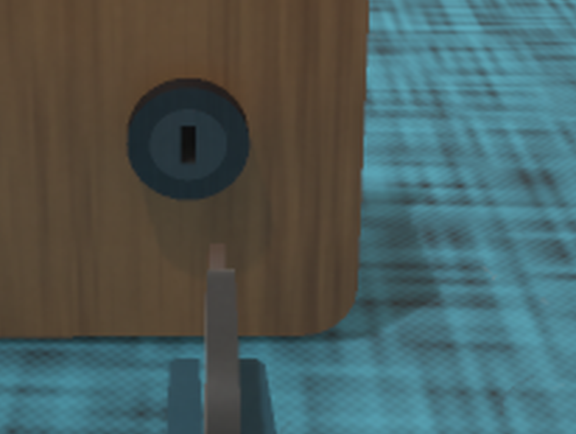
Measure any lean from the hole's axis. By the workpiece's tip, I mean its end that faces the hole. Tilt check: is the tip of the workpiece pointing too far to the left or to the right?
right
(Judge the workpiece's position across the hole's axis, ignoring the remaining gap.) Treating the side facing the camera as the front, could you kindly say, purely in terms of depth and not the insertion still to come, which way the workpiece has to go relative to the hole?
Toward the back
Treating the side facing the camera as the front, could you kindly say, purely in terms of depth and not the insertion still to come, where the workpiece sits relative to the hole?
In front of it
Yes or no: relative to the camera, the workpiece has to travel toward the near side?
No
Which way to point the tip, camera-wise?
Toward the camera.
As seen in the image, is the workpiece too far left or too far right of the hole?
Too far right
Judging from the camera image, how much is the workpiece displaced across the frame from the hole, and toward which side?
3.1 mm toward the right
